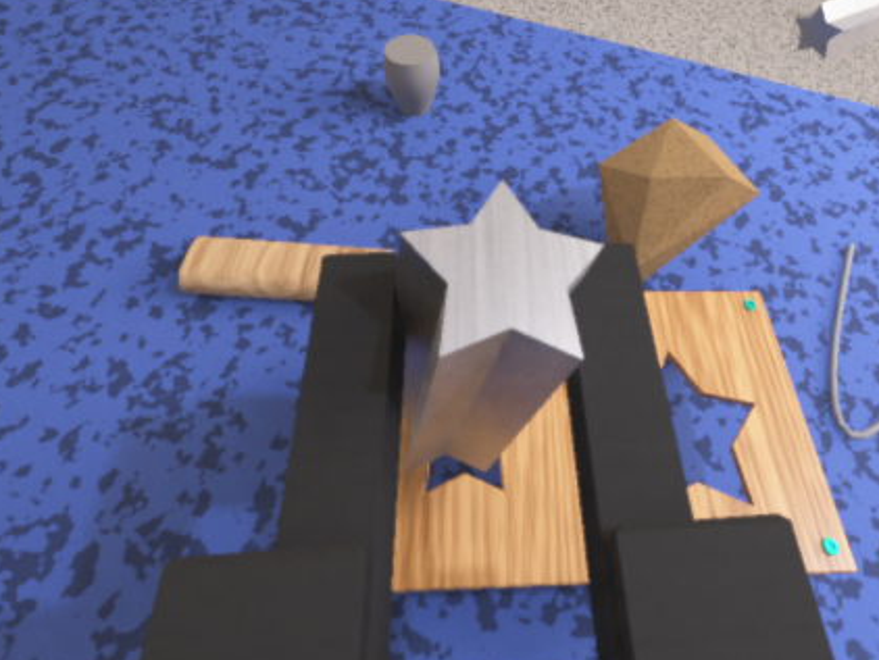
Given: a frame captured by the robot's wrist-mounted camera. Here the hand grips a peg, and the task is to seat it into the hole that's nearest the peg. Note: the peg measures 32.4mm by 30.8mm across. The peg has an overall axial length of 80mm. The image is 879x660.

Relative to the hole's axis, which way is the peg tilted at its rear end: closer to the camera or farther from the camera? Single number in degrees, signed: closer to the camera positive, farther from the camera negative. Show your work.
Lower end at [446, 416]
50 mm back along its center line: [476, 344]
If it were straight, that would be at [438, 333]
The difference has a component of 13.2 px closer to the camera
At about 4.84 px/mm, that's 13.2 / 4.84 = 2.7 mm
Its rear end leans asin(2.7 / 50) = 3° that way, so its lower end points farther from the camera
Answer: 3
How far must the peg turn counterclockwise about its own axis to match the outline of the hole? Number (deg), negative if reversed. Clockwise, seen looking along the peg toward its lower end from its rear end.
-2
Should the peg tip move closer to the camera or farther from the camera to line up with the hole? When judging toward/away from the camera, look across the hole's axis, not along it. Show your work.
Lower end at [446, 416], hole at [465, 435]
Gap along the axis ≈ 9.8 mm
Pushed straight in, it lands at [447, 427]
Its miss has a component of 9.7 px farther from the camera
Scale that way ≈ 3.75 px/mm
Offset = 9.7 / 3.75 = 2.6 mm
Answer: closer
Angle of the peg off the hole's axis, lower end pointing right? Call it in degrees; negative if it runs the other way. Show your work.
Lower end at [446, 416]
50 mm back along its center line: [476, 344]
If it were straight, that would be at [438, 333]
The difference has a component of 37.2 px right
At about 5.23 px/mm, that's 37.2 / 5.23 = 7.1 mm
Its rear end leans asin(7.1 / 50) = 8° that way, so its lower end points left
Answer: -8
